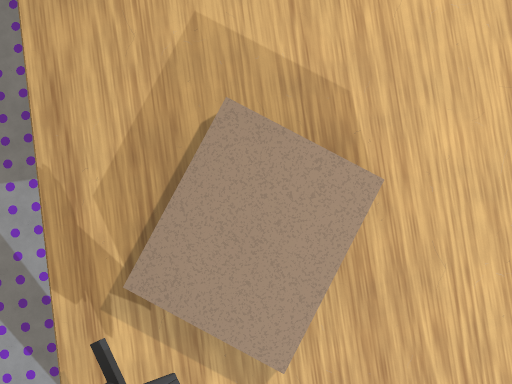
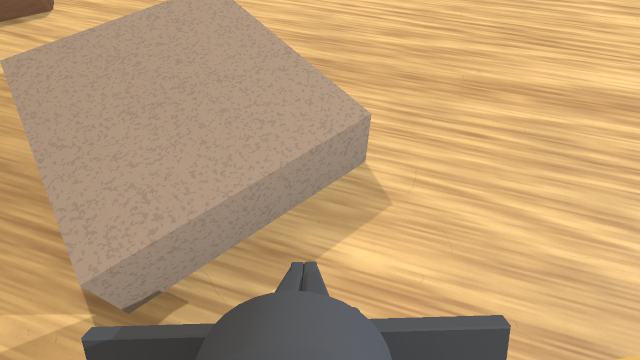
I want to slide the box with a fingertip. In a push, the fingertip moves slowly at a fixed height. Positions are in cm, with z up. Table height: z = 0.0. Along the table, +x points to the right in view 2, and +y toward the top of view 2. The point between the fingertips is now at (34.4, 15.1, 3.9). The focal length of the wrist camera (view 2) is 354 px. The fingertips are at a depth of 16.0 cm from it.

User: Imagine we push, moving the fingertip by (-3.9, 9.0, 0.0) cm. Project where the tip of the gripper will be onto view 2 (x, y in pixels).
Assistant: (243, 127)

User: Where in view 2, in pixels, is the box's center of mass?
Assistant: (181, 110)

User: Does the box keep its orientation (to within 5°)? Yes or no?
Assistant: No

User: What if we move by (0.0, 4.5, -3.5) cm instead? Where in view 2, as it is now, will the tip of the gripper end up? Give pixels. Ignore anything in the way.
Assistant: (310, 220)

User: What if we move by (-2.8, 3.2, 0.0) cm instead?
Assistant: (251, 209)

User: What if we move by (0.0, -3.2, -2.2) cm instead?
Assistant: (305, 357)

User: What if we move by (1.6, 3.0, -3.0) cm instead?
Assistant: (336, 237)

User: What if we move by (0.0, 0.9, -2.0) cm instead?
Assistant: (307, 268)

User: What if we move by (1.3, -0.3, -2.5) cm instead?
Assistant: (332, 294)

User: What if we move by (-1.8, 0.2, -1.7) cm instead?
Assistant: (269, 280)
